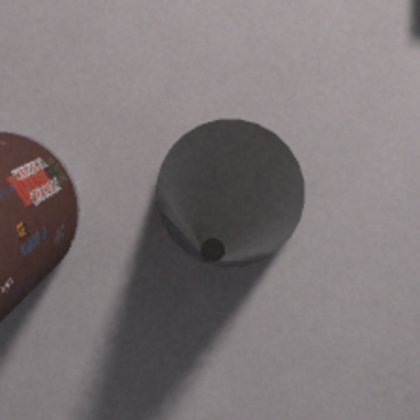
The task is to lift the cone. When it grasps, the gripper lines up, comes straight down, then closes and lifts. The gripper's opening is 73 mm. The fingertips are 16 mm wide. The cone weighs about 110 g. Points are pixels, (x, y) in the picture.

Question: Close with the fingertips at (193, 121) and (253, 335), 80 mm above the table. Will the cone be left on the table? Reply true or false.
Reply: false
